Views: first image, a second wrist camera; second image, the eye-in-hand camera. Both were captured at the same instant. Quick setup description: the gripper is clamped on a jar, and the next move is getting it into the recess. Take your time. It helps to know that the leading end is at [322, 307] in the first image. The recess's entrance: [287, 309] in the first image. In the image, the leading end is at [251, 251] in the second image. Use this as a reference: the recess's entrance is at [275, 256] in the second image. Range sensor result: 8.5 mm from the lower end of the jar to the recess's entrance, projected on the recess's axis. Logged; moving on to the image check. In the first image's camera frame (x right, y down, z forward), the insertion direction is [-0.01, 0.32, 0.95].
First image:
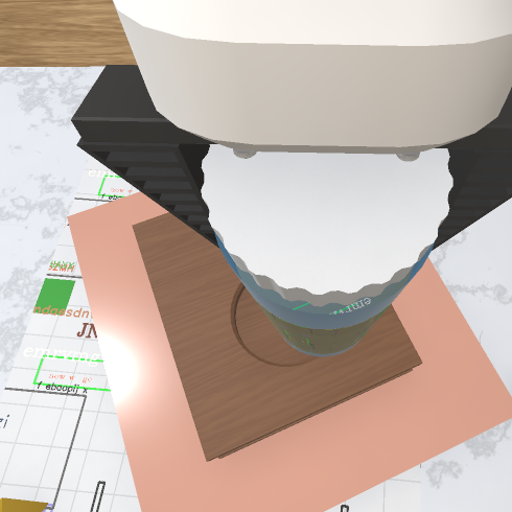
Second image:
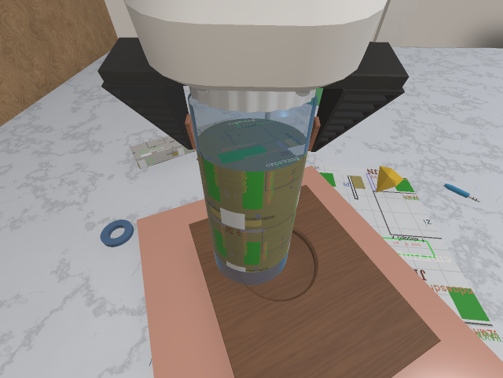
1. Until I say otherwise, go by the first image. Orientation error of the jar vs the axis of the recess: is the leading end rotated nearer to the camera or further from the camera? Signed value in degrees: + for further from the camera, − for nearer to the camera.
7
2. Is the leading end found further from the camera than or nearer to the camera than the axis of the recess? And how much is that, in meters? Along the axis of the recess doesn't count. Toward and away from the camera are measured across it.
Nearer, 0.004 m
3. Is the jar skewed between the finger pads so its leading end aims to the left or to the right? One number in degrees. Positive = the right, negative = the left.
0
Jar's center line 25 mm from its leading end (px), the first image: [322, 297]
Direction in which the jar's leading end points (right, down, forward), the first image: [-0.01, 0.20, 0.98]
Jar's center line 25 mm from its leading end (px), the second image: [251, 233]
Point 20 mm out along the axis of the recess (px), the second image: [278, 245]
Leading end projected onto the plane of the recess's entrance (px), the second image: [250, 255]
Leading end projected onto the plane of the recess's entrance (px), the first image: [322, 311]
